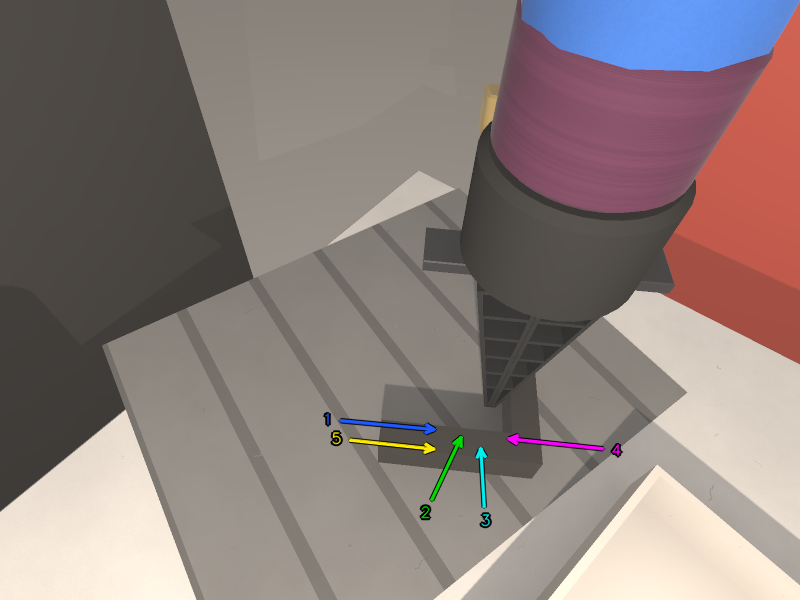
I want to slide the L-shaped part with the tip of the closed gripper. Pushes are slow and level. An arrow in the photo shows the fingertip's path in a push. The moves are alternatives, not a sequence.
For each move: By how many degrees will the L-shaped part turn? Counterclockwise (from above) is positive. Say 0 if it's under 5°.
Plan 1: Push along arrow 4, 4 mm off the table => 0
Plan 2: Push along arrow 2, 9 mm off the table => -8
